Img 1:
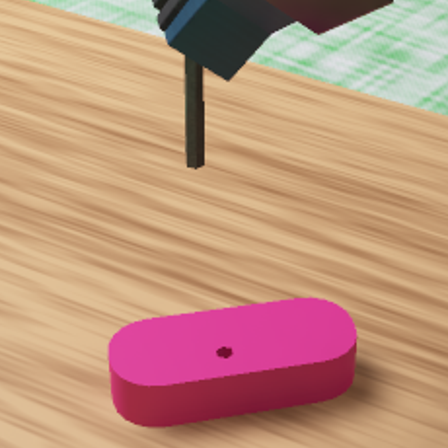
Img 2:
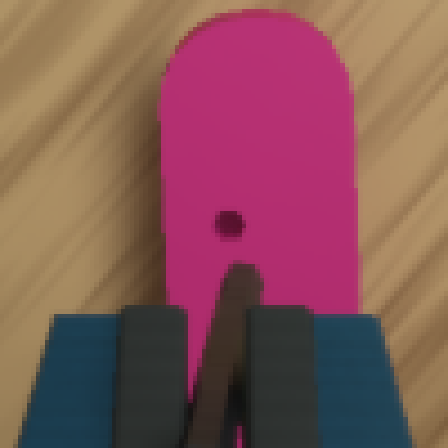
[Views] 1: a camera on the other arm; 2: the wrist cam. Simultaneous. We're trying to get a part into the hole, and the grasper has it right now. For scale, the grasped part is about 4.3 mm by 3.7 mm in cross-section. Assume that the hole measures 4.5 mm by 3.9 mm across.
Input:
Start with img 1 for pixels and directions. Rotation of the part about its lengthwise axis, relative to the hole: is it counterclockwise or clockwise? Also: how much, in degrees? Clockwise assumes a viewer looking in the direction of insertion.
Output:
Hard to tell from this view: somewhere between 8 degrees clockwise and 24 degrees counterclockwise. A closer look or another angle would help.
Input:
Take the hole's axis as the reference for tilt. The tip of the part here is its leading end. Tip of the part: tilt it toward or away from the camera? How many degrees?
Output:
Toward, 4°
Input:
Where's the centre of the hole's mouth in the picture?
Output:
(224,352)
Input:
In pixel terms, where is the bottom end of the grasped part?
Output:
(195,164)
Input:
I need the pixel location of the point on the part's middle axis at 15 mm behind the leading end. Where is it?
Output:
(194,104)
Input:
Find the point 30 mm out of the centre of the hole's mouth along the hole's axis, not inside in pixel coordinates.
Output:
(223,250)
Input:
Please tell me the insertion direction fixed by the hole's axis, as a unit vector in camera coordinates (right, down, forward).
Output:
[-0.06, 0.81, 0.58]
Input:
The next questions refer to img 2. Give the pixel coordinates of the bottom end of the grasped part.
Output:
(243,281)
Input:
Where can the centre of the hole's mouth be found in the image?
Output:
(229,225)
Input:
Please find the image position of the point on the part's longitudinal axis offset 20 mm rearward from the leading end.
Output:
(230,338)
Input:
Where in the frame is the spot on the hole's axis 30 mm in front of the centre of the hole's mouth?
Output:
(230,282)
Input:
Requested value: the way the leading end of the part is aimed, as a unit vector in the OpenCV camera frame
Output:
[0.07, -0.06, 1.00]
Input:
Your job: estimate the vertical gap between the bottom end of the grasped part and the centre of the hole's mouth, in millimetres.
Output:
52.5
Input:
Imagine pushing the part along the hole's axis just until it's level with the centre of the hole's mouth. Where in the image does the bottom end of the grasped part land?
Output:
(236,182)
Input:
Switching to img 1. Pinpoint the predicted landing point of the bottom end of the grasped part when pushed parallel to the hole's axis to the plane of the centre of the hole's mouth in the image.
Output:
(200,352)
